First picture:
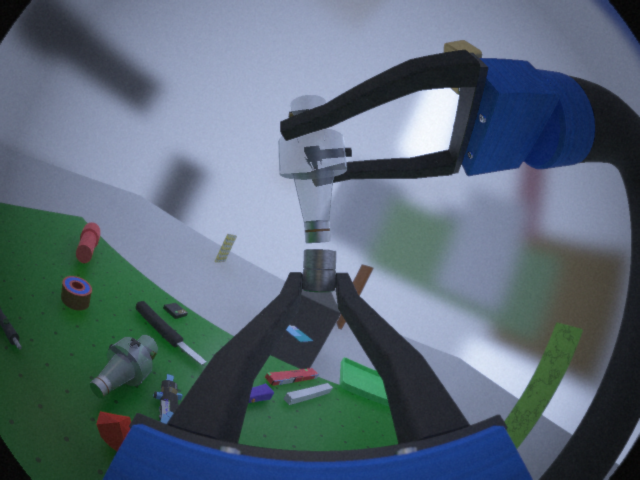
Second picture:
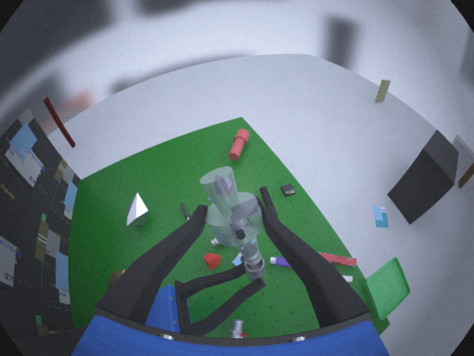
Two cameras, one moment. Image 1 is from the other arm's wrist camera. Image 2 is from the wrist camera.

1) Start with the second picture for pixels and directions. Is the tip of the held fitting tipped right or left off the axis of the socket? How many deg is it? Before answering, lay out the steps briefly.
Tip at (253, 258)
50 mm back along its center line: (235, 220)
If it were straight, that would be at (247, 220)
The difference has a component of 11.8 px left
At about 1.31 px/mm, that's 11.8 / 1.31 = 9.0 mm
Its back end leans asin(9.0 / 50) = 10° that way, so its tip points right
=> Right, 10°

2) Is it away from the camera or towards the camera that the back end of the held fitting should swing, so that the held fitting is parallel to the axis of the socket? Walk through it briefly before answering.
If it were straight, the held fitting would be seen about 36° from end-on
It's seen about 41° from end-on
Its back end leans 41 - 36 = 5° away from the camera, so its tip points towards the camera
=> Towards

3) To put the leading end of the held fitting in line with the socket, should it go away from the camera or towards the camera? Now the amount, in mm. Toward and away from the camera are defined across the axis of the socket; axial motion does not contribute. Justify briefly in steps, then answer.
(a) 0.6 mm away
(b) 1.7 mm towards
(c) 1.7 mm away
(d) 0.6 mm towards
The second picture: tip at (253, 258), socket at (254, 263)
The first picture: tip at (318, 242), socket at (320, 250)
Let g be the gap along the axis, d the offset away from the second picture's camera, and s the offset to the right in the second picture
s ≈ 0.2 mm
In the second picture it looks 4.1 mm out along the axis: 0.57 g + 0.82 d = 4.1
In the first picture it looks 4.7 mm out along the axis: 1.0 g - 0.02 d - 0.07 s = 4.7
Solving: g = 4.7 mm, d = 1.7 mm
=> b
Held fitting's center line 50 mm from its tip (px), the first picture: (312, 160)
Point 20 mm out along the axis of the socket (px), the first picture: (321, 217)
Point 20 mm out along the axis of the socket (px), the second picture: (252, 250)
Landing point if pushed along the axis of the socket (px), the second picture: (254, 261)
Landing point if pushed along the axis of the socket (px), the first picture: (317, 250)

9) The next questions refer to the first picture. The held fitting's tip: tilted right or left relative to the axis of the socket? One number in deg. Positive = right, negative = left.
+7

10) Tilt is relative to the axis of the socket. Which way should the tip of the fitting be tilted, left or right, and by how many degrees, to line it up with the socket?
Left, 7 degrees
